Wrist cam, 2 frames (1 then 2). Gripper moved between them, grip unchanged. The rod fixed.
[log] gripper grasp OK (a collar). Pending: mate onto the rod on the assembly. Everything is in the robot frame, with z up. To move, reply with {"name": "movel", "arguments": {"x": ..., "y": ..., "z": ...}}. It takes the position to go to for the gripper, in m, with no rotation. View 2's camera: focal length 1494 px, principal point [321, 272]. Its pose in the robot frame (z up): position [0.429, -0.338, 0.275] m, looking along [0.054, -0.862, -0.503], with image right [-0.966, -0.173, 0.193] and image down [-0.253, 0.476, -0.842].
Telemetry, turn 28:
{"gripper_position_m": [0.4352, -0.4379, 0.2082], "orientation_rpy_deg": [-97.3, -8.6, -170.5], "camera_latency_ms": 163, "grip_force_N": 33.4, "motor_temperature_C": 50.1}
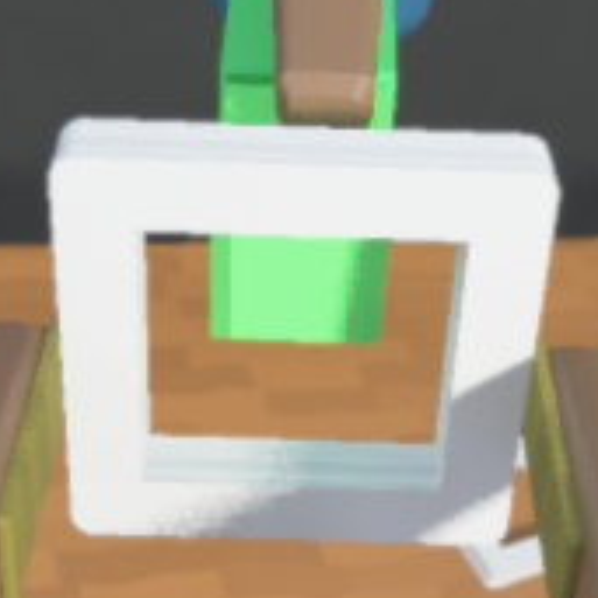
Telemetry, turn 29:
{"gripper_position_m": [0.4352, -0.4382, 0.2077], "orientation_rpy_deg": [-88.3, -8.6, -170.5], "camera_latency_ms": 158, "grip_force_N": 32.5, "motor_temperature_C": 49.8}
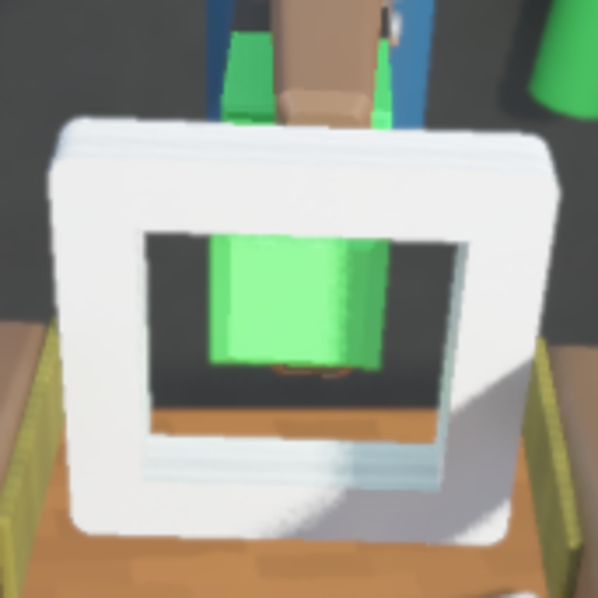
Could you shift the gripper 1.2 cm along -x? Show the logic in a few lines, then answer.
Now at [0.4352, -0.4382, 0.2077]
Move by [-0.0120, 0.0000, 0.0000]
x: 0.4352 - 0.0120 = 0.4232
y: -0.4382 + 0.0000 = -0.4382
z: 0.2077 + 0.0000 = 0.2077
=> {"name": "movel", "arguments": {"x": 0.4232, "y": -0.4382, "z": 0.2077}}

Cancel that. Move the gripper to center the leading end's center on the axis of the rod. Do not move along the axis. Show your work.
Now at [0.4352, -0.4382, 0.2077]
Move by [-0.0004, -0.0001, -0.0031]
x: 0.4352 - 0.0004 = 0.4348
y: -0.4382 - 0.0001 = -0.4383
z: 0.2077 - 0.0031 = 0.2046
=> {"name": "movel", "arguments": {"x": 0.4348, "y": -0.4383, "z": 0.2046}}
